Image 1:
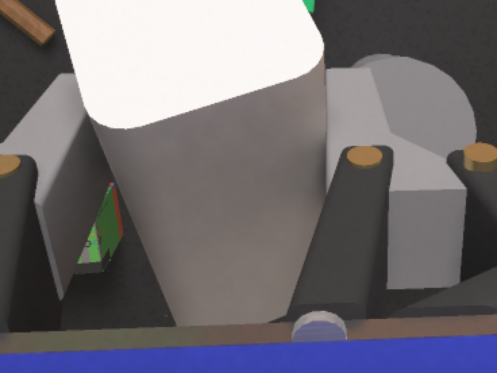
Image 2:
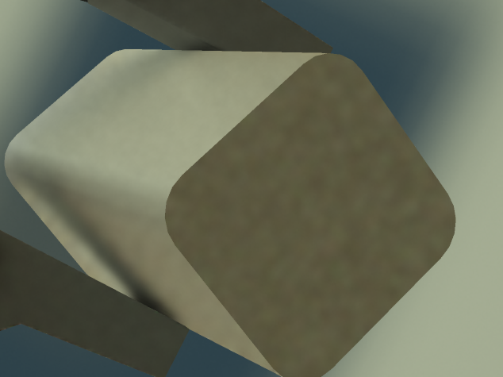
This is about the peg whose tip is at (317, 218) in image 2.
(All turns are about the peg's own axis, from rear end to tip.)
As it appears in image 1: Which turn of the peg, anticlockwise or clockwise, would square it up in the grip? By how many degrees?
clockwise, 21°

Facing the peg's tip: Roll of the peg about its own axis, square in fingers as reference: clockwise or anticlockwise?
clockwise

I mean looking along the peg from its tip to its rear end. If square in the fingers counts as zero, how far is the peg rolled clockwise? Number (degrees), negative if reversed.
21

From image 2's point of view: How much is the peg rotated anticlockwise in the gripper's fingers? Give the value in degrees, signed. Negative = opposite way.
-21

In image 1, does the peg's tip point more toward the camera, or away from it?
away
